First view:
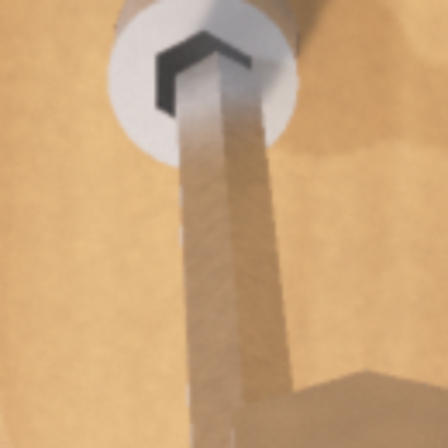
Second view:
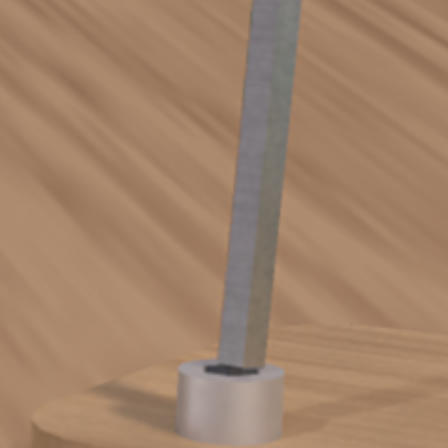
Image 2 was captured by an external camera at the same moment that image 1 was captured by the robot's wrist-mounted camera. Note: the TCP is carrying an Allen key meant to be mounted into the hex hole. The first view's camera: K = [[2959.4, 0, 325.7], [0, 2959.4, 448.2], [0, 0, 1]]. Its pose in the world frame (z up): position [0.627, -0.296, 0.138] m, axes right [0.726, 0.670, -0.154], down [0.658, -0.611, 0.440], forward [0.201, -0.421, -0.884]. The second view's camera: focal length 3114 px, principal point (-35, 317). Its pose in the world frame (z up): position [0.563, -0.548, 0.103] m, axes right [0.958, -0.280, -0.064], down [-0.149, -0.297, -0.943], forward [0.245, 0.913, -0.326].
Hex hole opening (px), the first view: (202, 82)
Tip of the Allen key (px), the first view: (217, 95)
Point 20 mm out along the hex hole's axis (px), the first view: (182, 271)
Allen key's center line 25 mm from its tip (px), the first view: (237, 368)
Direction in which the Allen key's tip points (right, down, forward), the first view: [-0.06, -0.48, 0.87]
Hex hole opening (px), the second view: (231, 370)
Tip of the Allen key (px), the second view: (240, 365)
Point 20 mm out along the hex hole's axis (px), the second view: (241, 104)
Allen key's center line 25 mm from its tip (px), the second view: (273, 32)
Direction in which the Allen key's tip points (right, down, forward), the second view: [-0.08, 0.98, 0.17]
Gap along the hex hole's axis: 0 mm
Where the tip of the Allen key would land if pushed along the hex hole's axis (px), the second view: (240, 369)
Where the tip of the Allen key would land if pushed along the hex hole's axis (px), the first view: (217, 92)
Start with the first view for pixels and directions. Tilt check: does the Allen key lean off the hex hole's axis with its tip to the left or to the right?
Left
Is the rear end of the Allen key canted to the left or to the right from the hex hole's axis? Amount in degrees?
Right, 3.7°
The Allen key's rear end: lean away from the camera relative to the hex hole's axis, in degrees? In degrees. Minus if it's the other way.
1.7
